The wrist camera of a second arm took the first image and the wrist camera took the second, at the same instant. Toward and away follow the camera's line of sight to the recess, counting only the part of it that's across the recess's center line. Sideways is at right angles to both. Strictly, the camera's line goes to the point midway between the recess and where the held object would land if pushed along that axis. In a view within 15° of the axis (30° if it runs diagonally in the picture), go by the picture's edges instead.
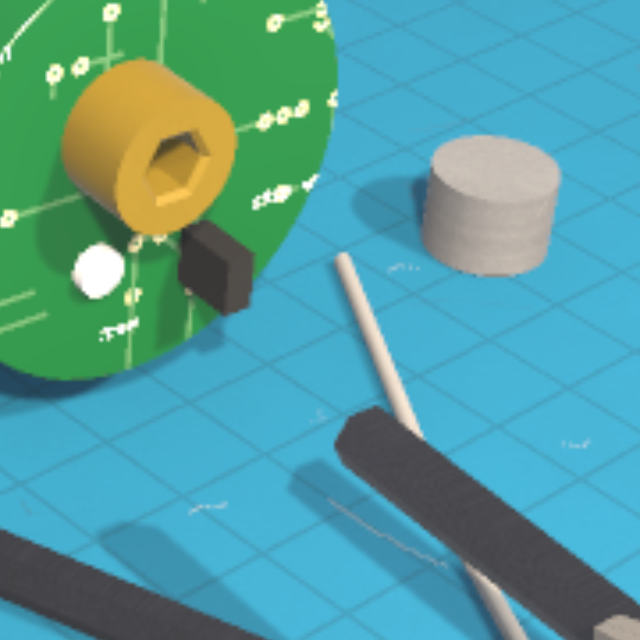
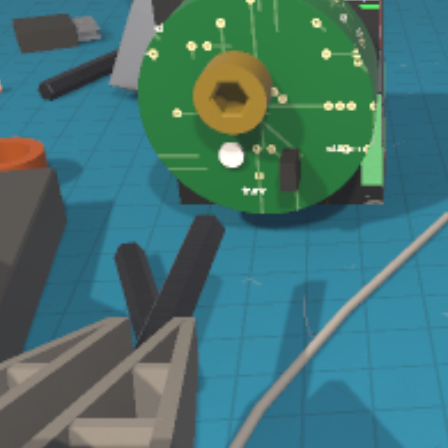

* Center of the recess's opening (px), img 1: [176, 167]
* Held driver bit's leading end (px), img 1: [357, 432]
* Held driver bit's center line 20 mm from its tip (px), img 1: [497, 541]
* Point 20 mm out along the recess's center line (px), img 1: [302, 259]
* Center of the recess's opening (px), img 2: [229, 99]
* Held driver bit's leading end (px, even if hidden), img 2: [207, 228]
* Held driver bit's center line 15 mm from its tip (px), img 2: [190, 269]
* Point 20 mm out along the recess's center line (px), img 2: [210, 136]
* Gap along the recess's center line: 30.6 mm
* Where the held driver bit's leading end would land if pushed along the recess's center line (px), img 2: [236, 162]
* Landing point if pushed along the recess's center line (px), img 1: [167, 285]
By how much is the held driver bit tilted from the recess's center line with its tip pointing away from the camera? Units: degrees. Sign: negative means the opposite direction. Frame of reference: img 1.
0
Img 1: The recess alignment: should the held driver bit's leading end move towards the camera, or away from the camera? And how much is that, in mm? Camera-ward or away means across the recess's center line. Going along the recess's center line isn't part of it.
9.7 mm towards
